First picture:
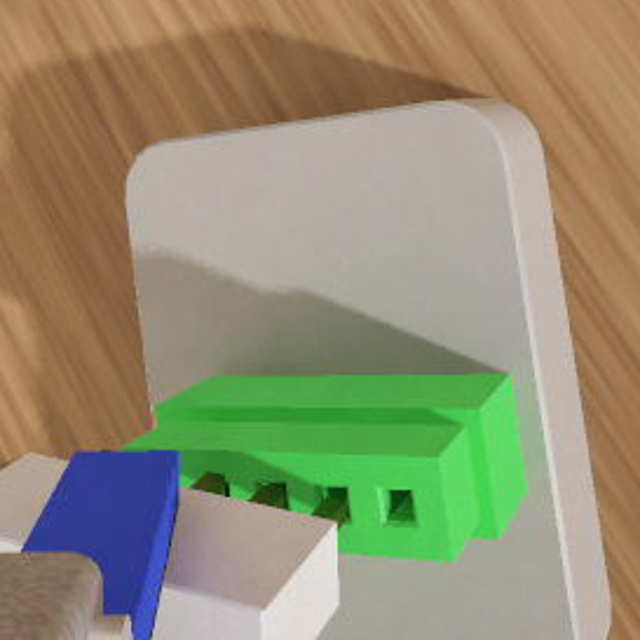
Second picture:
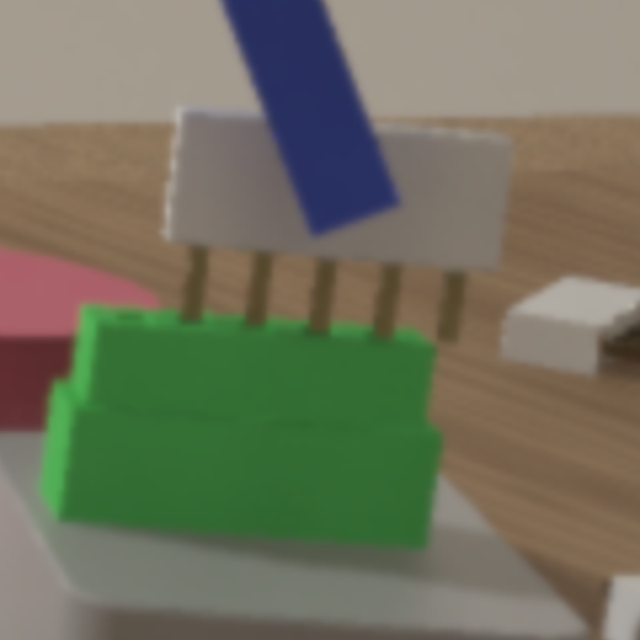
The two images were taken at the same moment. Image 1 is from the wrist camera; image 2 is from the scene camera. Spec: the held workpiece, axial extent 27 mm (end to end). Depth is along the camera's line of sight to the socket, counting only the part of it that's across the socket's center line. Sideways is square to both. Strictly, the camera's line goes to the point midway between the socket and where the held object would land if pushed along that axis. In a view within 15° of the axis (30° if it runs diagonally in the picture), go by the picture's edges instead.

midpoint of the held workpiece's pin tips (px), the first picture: (216, 482)
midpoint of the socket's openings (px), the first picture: (272, 499)
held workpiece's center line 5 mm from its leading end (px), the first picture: (195, 501)
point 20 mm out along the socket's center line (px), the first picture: (182, 576)
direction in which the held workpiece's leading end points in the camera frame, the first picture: [0.45, -0.07, 0.89]
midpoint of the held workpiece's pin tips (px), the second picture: (318, 330)
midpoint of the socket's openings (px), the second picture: (257, 325)
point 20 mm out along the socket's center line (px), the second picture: (278, 173)
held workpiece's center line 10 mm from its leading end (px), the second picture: (328, 253)
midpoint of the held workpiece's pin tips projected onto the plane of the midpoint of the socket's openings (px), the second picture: (318, 333)
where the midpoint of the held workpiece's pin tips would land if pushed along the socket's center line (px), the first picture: (218, 481)
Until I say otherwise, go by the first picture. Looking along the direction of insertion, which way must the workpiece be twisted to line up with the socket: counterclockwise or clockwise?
counterclockwise
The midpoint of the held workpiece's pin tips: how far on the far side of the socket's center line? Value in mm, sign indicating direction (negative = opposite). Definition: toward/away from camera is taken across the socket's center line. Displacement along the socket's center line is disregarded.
5.2
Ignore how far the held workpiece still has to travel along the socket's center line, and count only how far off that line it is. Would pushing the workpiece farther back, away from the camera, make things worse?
Yes
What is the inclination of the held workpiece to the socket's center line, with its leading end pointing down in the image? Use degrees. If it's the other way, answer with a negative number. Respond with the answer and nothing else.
-3
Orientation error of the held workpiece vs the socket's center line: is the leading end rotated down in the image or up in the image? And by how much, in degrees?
3 deg up
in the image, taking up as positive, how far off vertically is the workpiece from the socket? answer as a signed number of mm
+5.6 mm
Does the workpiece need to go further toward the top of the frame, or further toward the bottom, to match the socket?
Further toward the bottom
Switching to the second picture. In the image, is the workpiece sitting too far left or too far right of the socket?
Right
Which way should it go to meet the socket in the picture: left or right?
Left
